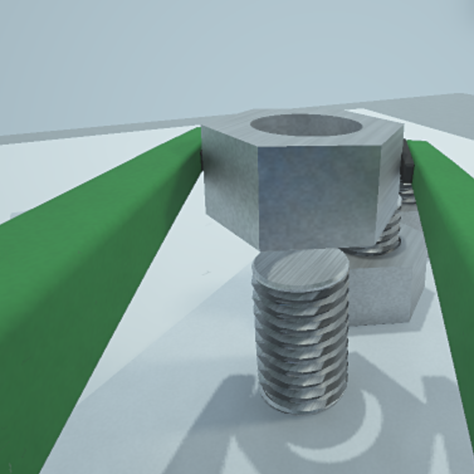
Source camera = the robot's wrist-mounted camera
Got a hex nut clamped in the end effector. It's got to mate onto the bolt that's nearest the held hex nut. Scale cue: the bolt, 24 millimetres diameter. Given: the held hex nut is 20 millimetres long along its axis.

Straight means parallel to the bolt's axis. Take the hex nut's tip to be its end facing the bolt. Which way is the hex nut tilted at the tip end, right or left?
Left

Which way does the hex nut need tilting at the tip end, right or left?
Right

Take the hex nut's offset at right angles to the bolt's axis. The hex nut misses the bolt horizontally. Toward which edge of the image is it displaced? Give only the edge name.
right

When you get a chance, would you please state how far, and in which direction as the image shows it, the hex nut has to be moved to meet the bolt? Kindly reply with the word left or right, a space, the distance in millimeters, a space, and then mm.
left 1.3 mm

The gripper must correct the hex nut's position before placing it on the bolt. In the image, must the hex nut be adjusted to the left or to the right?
To the left
